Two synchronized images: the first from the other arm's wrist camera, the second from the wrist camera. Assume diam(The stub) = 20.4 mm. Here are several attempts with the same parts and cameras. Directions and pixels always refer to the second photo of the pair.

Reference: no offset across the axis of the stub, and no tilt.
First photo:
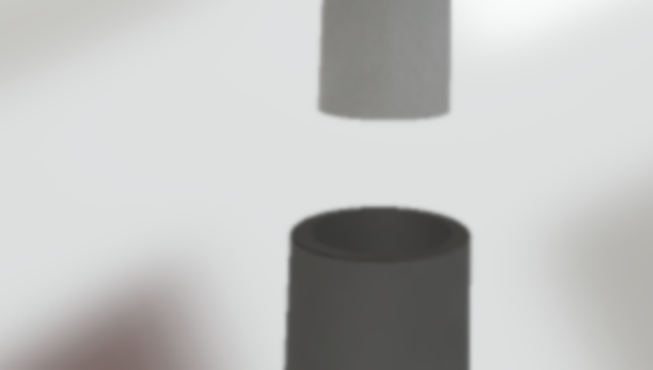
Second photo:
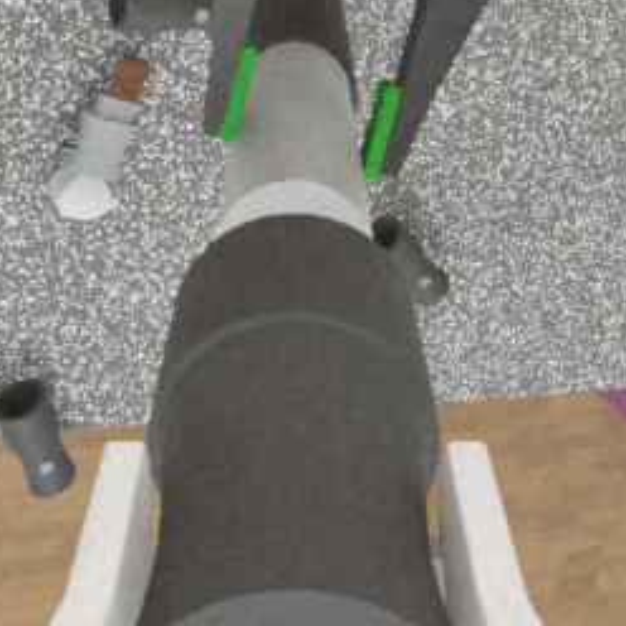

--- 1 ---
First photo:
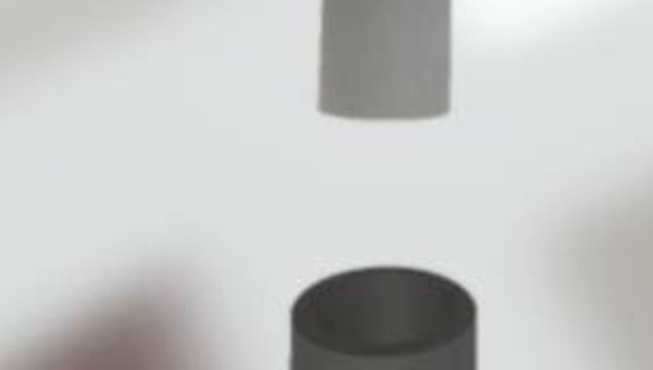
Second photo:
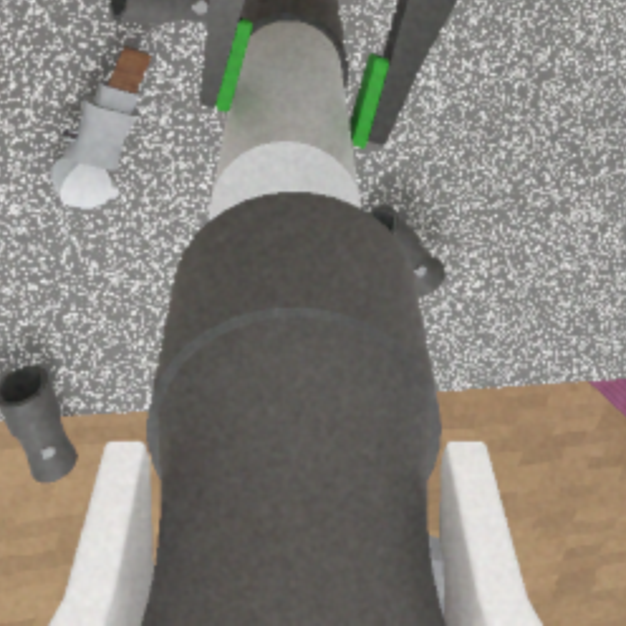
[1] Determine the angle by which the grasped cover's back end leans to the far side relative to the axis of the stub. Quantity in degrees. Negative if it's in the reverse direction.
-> +5

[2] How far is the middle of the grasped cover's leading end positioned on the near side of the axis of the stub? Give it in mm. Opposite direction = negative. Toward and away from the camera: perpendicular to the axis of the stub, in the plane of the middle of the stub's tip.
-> +2

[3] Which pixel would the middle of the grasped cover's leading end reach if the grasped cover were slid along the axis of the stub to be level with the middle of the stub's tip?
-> x=294, y=202

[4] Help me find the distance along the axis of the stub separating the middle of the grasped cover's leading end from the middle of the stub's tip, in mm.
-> 27 mm

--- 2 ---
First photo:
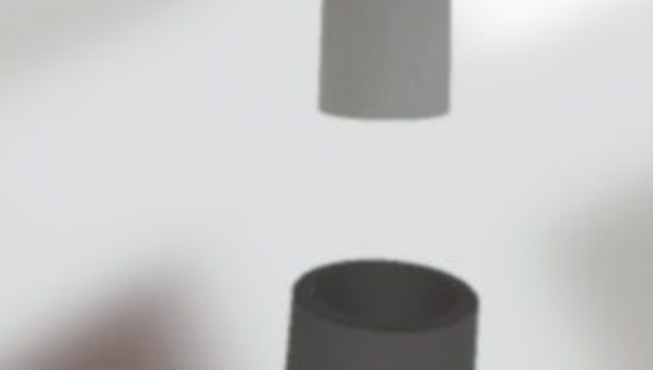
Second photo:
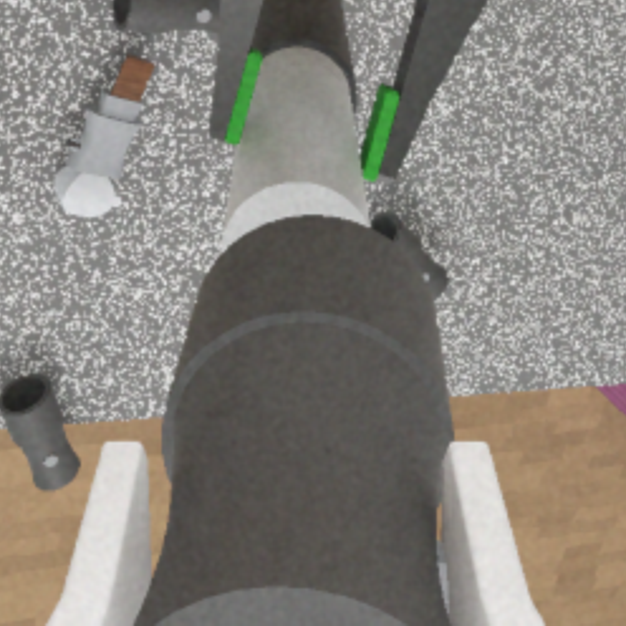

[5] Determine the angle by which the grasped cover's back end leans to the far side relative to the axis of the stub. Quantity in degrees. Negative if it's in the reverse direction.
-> -1

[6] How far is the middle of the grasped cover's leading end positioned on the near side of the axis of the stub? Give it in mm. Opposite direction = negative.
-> +3

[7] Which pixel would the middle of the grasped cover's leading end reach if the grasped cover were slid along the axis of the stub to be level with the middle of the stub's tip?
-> x=311, y=233

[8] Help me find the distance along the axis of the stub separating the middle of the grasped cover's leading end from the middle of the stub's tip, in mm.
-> 25 mm
